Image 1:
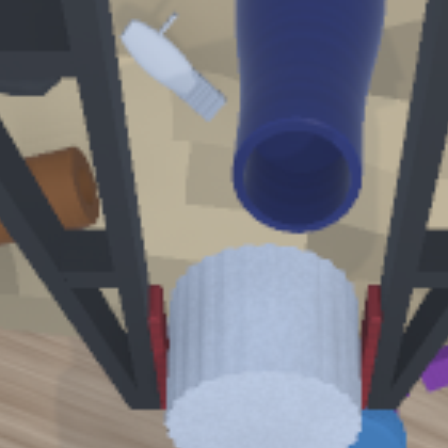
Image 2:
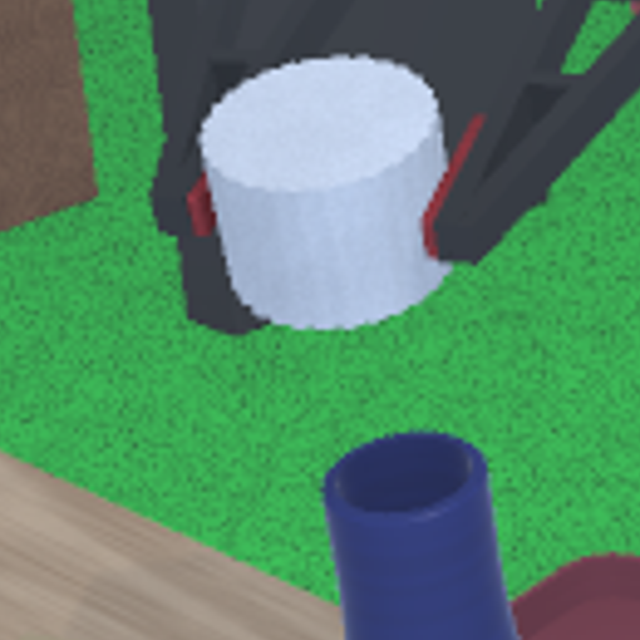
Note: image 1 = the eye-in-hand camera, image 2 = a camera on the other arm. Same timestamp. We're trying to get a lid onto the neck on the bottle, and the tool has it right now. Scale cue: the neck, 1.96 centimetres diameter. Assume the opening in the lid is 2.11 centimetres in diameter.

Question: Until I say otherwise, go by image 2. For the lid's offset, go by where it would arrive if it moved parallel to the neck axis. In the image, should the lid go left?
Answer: No
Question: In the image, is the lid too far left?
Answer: Yes
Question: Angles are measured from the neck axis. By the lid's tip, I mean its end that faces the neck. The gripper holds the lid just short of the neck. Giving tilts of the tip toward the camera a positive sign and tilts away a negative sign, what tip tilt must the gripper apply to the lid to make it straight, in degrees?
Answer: +11°
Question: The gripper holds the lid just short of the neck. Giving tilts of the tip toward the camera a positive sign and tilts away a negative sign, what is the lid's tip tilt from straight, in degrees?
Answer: -11°
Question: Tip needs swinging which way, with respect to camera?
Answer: Toward the camera.
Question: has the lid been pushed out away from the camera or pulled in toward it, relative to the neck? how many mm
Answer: pushed out away from the camera, 1.7 mm
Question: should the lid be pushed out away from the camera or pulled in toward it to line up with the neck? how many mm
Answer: pulled in toward the camera, 1.7 mm
